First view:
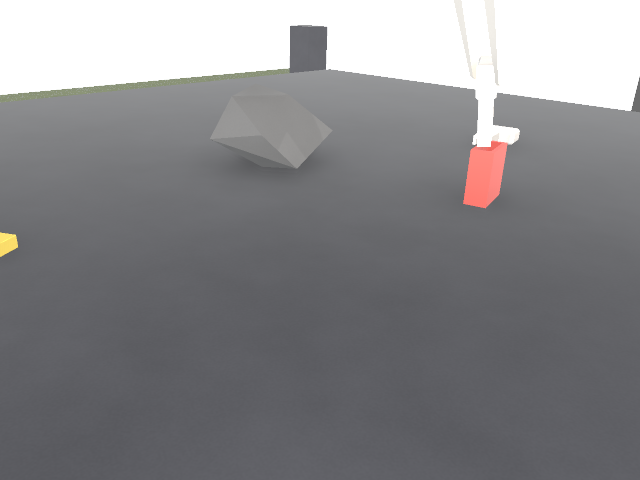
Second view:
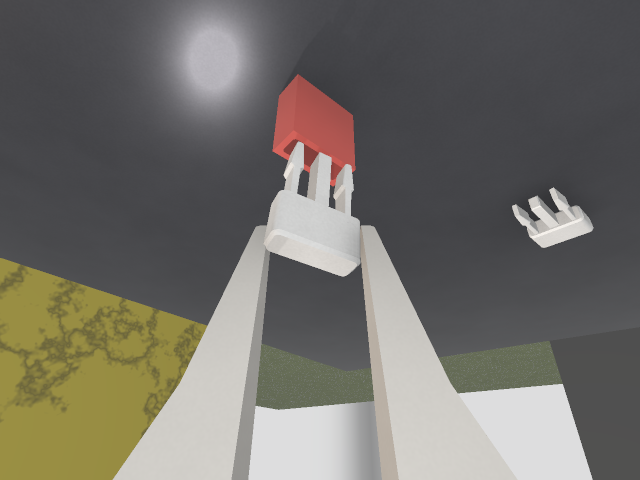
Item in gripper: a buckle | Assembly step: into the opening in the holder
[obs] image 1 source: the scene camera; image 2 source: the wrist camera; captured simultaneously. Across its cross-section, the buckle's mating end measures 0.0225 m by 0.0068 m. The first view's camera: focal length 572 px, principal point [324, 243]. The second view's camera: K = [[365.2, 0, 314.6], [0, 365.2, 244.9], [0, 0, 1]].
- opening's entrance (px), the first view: [489, 145]
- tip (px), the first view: [484, 140]
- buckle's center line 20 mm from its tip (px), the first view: [486, 102]
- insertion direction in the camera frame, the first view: [-0.04, 0.92, 0.40]
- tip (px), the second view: [321, 161]
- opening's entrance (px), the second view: [315, 160]
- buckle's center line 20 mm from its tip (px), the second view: [317, 202]
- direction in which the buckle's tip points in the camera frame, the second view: [0.07, -0.78, 0.62]
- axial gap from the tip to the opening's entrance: 2.3 mm
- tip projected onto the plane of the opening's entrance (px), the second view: [321, 156]
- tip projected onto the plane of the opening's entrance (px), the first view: [484, 145]
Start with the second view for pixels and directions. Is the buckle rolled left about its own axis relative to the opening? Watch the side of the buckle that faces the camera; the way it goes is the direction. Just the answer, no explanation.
yes
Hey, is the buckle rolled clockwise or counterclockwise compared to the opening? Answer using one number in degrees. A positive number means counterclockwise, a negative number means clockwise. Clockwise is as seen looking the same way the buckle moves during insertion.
+13
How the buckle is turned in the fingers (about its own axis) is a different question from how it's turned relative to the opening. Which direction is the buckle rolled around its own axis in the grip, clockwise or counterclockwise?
clockwise
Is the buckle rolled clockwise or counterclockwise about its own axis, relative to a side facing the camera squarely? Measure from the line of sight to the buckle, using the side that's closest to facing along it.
clockwise
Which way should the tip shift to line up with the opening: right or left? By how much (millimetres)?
left, 2.1 mm
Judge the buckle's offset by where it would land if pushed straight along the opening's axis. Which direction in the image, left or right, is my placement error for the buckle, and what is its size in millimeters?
Right, 2.1 mm
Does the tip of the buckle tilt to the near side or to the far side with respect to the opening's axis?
far side
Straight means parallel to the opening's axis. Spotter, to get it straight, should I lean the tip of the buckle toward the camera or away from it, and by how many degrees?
Toward the camera, 7°
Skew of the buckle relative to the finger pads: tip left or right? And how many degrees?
right, 4°
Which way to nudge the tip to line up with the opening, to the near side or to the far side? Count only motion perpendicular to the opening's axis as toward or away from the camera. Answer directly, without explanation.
far side
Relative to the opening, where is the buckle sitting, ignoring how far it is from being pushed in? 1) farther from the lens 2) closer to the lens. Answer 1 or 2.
2
